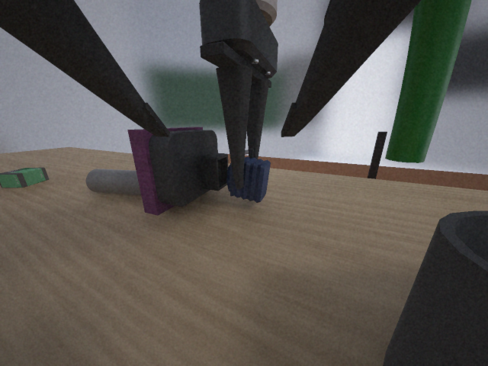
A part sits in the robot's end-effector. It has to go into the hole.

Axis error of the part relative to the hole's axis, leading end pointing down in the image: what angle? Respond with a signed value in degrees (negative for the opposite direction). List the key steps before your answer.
Leading end at (229, 174)
30 mm back along its center line: (257, 180)
If it were straight, that would be at (257, 177)
The difference has a component of 2.8 px down in the image
At about 1.06 px/mm, that's 2.8 / 1.06 = 2.6 mm
Its tail end leans asin(2.6 / 30) = 5° that way, so its leading end points up in the image
Answer: -5

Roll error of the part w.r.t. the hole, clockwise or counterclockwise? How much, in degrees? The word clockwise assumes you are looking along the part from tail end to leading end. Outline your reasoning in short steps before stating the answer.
Across its leading end, its midline runs from (228, 181) to (229, 166)
Matched to the hole, that would run from (228, 181) to (229, 166)
So it's rolled about 0°
Answer: 0 degrees

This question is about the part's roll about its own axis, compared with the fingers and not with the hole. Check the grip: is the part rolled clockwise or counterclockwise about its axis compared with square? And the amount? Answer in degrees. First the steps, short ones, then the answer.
Across its leading end, its midline runs from (228, 181) to (229, 166)
Square in the fingers, that would run from (228, 181) to (229, 166)
So it's rolled about 0°
Answer: 0 degrees

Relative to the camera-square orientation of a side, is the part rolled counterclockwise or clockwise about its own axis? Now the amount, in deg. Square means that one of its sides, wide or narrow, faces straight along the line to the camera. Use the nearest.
20 degrees counterclockwise

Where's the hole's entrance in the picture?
(223, 171)

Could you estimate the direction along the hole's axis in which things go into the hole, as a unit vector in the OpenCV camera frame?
[-0.93, -0.12, 0.36]

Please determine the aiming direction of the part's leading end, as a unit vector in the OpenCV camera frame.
[-0.93, -0.21, 0.31]

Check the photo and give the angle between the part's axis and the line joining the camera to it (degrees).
67

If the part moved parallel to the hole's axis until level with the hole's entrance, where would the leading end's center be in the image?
(219, 173)
